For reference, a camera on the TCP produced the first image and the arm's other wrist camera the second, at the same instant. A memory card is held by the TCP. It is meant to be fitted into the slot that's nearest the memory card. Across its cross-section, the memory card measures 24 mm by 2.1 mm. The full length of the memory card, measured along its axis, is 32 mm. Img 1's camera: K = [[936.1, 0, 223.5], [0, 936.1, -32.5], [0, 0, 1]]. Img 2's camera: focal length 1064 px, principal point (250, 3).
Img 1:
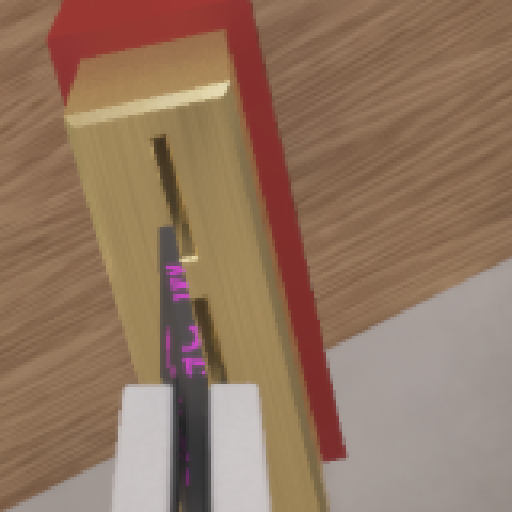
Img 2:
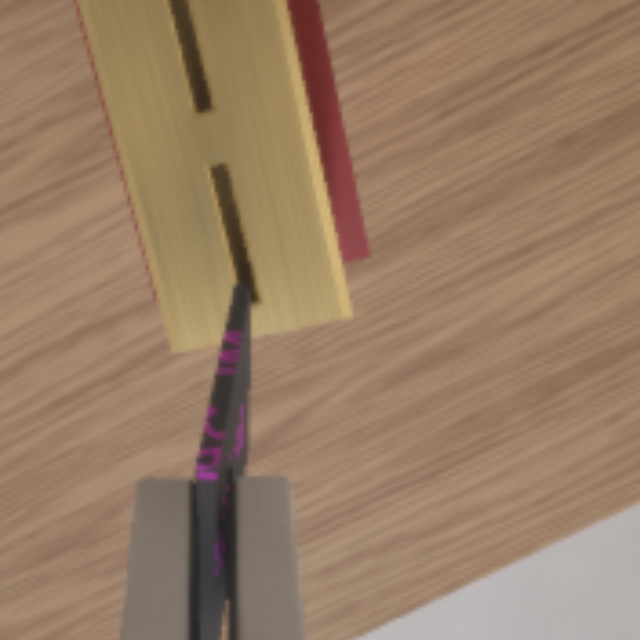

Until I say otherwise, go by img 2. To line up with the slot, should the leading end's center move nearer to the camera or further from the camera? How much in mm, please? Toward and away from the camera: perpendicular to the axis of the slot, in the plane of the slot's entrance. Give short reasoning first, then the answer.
Img 2: leading end at (242, 365), slot at (234, 236)
Img 1: leading end at (166, 299), slot at (173, 200)
Let g be the gap along the axis, d the offset away from img 2's camera, and s the offset to the right in img 2
s ≈ 0.4 mm
In img 2 it looks 16.1 mm out along the axis: 0.47 g + 0.88 d = 16.1
In img 1 it looks 14.1 mm out along the axis: 0.49 g - 0.87 d + 0.07 s = 14.1
Solving: g = 31.4 mm, d = 1.5 mm
Answer: 1.5 mm nearer

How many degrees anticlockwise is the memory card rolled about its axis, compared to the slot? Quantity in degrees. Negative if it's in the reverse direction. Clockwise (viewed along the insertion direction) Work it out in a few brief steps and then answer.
Across its leading end, its midline runs from (234, 365) to (250, 366)
Matched to the slot, that would run from (234, 366) to (250, 364)
So it's rolled about 13° clockwise
Answer: -13

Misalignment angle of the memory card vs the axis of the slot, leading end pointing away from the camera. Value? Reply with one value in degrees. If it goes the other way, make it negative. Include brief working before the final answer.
If it were straight, the memory card would be seen about 35° from end-on
It's seen about 36° from end-on
Its rear end leans 36 - 35 = 1° further from the camera, so its leading end points nearer to the camera
Answer: -1

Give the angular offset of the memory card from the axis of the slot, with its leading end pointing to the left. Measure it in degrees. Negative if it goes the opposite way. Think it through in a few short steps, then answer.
Leading end at (242, 365)
30 mm back along its center line: (210, 549)
If it were straight, that would be at (249, 544)
The difference has a component of 39.7 px to the left
At about 9.93 px/mm, that's 39.7 / 9.93 = 4.0 mm
Its rear end leans asin(4.0 / 30) = 8° that way, so its leading end points to the right
Answer: -8
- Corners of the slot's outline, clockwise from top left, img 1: (150, 140), (165, 137), (196, 257), (181, 260)
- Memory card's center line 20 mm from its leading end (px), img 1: (183, 392)
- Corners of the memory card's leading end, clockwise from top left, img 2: (234, 283), (251, 284), (249, 444), (233, 443)
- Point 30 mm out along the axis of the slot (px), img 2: (238, 349)
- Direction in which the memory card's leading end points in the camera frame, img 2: [0.10, -0.29, 0.95]
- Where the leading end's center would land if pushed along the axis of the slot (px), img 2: (237, 245)
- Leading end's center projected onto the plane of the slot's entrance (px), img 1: (171, 192)
